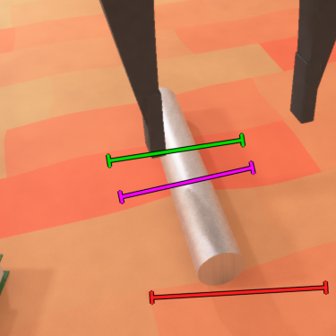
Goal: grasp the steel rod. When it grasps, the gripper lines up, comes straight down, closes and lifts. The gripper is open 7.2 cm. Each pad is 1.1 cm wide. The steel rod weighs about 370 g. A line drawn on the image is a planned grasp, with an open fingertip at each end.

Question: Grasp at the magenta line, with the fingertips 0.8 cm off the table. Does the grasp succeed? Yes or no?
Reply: Yes
